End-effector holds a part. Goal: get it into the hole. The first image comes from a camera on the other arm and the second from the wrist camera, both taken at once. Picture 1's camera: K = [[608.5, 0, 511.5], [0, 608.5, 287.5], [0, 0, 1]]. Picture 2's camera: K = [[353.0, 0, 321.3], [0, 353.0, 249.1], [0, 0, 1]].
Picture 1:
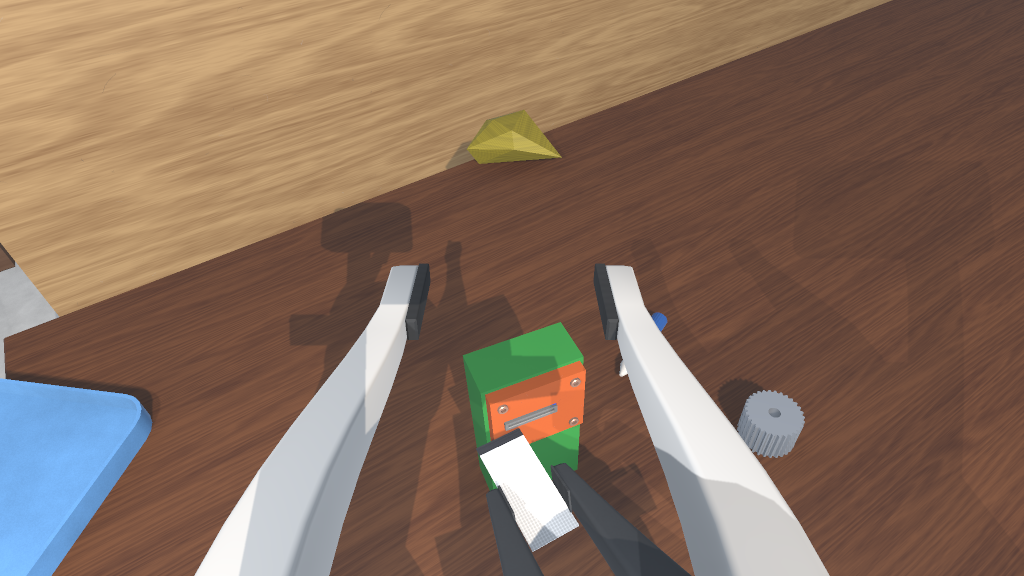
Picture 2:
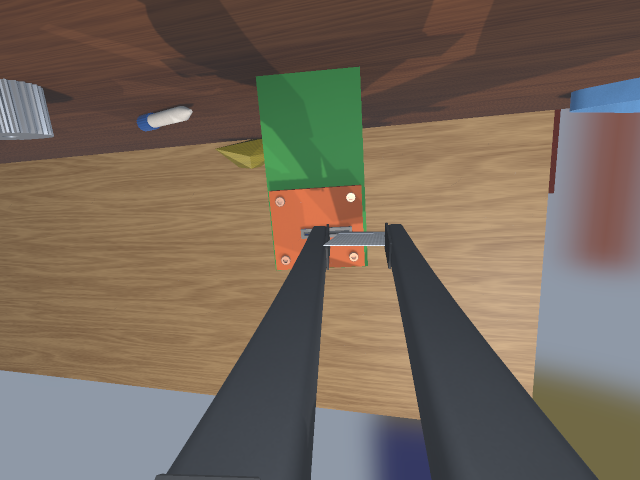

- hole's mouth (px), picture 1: [531, 418]
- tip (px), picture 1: [497, 438]
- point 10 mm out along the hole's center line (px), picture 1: [540, 435]
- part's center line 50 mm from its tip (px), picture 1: [555, 537]
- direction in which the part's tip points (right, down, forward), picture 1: [-0.48, -0.65, 0.58]
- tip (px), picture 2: [362, 232]
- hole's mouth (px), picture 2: [326, 232]
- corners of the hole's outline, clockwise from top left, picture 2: [304, 232], [348, 230], [348, 233], [304, 235]
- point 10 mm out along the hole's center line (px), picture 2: [325, 236]
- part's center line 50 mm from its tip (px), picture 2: [353, 245]
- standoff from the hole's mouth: 4 mm
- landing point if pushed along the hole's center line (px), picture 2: [362, 230]
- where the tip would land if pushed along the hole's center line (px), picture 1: [494, 432]
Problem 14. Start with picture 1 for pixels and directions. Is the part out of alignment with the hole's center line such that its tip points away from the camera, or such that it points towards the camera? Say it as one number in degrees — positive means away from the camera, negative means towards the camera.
-7
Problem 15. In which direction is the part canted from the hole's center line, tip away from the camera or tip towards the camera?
towards
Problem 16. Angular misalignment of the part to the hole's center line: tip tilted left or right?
left
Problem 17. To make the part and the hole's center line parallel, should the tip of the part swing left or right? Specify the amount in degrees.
right, 5°
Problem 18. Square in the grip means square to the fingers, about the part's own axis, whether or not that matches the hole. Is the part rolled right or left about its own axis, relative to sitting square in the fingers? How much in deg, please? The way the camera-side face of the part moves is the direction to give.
0°
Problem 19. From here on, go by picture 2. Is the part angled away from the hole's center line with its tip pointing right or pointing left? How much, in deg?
right, 6°
